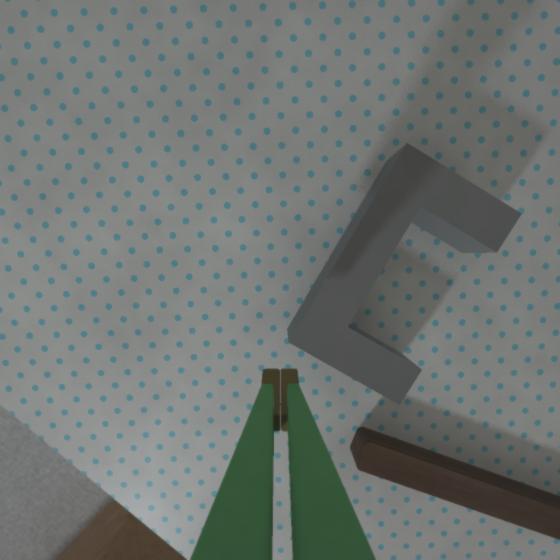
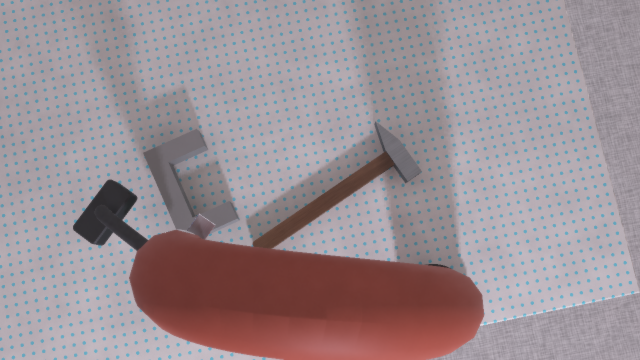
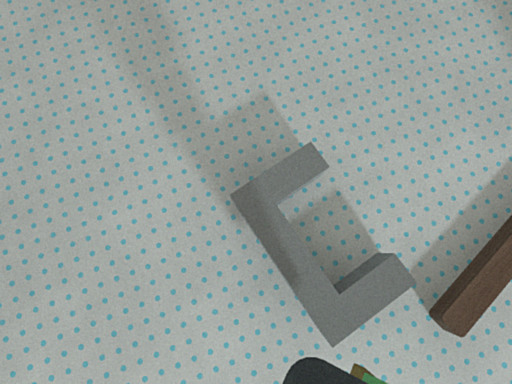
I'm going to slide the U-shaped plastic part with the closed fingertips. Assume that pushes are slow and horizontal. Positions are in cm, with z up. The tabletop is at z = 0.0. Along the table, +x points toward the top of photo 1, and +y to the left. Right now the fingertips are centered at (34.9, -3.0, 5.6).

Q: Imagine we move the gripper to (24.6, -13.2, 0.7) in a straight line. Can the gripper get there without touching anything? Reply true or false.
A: false
